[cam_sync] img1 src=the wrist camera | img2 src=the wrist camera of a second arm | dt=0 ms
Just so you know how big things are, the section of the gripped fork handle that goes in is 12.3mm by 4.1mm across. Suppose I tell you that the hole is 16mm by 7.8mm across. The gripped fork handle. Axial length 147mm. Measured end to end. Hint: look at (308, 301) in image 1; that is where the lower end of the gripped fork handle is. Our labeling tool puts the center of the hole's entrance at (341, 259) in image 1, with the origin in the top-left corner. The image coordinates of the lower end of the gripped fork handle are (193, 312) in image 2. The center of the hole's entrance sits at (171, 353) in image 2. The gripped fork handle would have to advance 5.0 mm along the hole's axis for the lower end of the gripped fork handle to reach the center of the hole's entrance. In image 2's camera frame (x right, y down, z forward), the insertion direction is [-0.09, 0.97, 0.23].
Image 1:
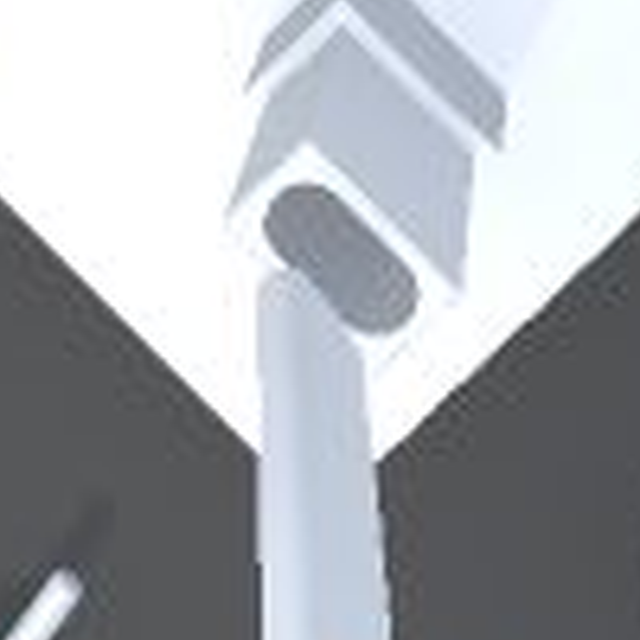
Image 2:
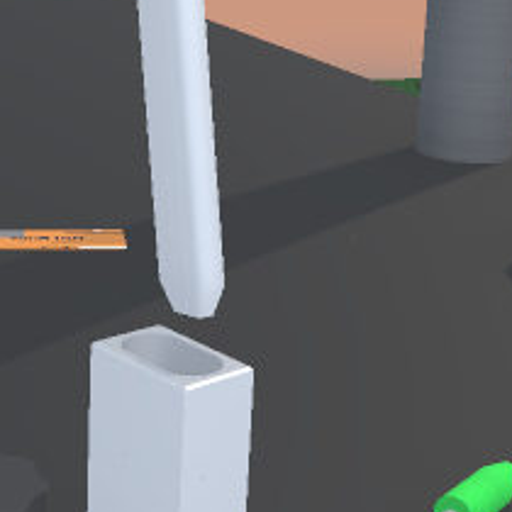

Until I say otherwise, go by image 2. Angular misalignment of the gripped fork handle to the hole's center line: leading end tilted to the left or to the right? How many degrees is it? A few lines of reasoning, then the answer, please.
Leading end at (193, 312)
30 mm back along its center line: (176, 78)
If it were straight, that would be at (203, 81)
The difference has a component of 27.9 px to the left
At about 8.26 px/mm, that's 27.9 / 8.26 = 3.4 mm
Its rear end leans asin(3.4 / 30) = 7° that way, so its leading end points to the right
=> 7 degrees right
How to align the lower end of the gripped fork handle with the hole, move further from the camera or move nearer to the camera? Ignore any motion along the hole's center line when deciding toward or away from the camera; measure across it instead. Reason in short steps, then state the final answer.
Image 2: leading end at (193, 312), hole at (171, 353)
Image 1: leading end at (308, 301), hole at (341, 259)
Let g be the gap along the axis, d the offset away from image 2's camera, and s the offset to the right in image 2
s ≈ 2.5 mm
In image 2 it looks 5.2 mm out along the axis: 0.93 g + 0.38 d = 5.2
In image 1 it looks 4.0 mm out along the axis: 0.37 g + 0.88 d + 0.3 s = 4.0
Solving: g = 4.9 mm, d = 1.6 mm
=> nearer
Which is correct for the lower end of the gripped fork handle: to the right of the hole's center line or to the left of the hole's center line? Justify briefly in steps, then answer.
Leading end at (193, 312), hole at (171, 353)
Gap along the axis ≈ 5.0 mm
Pushed straight in, it lands at (192, 349)
Its miss has a component of 20.3 px to the right
Scale that way ≈ 7.99 px/mm
Offset = 20.3 / 7.99 = 2.5 mm
=> right
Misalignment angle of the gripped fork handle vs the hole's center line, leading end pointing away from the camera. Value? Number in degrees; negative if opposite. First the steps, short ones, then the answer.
If it were straight, the gripped fork handle would be seen about 70° from end-on
It's seen about 78° from end-on
Its rear end leans 78 - 70 = 8° further from the camera, so its leading end points nearer to the camera
=> -8
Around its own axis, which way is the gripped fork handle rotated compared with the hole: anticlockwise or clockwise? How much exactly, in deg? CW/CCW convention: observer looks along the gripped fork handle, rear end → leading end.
9 degrees clockwise
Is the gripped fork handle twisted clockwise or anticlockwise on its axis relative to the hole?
clockwise
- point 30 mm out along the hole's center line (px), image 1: (306, 411)
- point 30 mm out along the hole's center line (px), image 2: (180, 123)
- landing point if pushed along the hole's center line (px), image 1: (314, 278)
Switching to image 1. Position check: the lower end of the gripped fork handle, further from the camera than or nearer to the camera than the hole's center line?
further
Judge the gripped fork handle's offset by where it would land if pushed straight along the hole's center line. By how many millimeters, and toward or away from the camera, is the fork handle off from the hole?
2.3 mm away from the camera.
